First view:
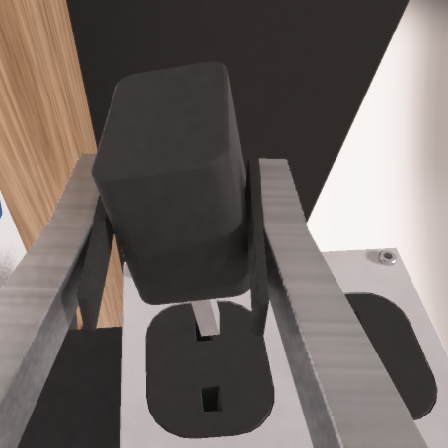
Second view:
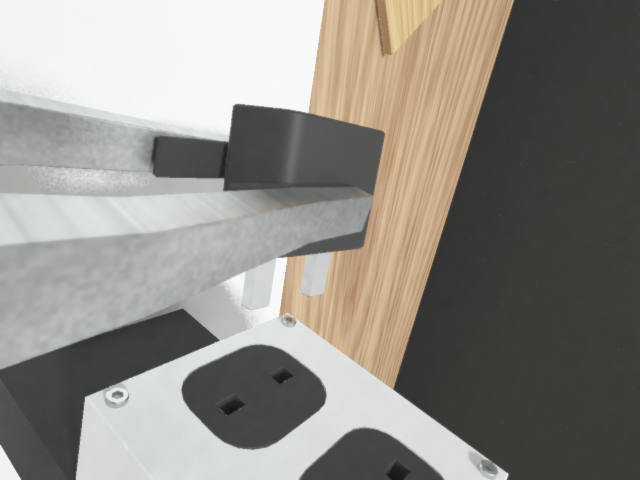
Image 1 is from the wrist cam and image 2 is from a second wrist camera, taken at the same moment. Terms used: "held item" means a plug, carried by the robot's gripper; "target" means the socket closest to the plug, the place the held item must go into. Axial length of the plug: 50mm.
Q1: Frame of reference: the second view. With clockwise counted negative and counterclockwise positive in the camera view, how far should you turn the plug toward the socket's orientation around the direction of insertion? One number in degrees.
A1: +6°

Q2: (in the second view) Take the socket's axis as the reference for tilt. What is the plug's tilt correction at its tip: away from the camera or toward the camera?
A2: The tip needs 9° away from the camera.

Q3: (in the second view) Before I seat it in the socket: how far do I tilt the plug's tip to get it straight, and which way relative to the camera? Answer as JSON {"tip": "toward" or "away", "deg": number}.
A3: {"tip": "away", "deg": 9}

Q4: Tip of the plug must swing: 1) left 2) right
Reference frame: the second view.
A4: 1
